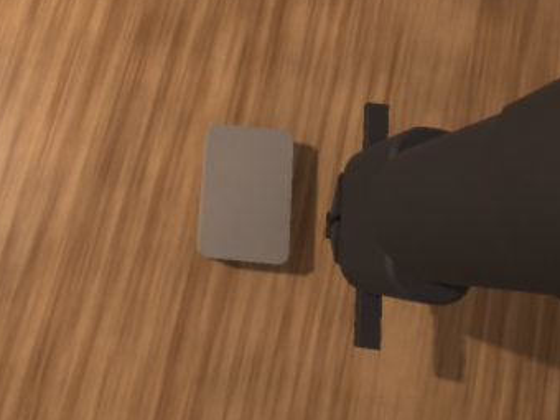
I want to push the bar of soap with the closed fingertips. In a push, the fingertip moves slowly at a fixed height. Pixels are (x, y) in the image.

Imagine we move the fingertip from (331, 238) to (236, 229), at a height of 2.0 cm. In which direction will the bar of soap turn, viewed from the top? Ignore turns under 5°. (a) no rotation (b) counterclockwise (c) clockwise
c
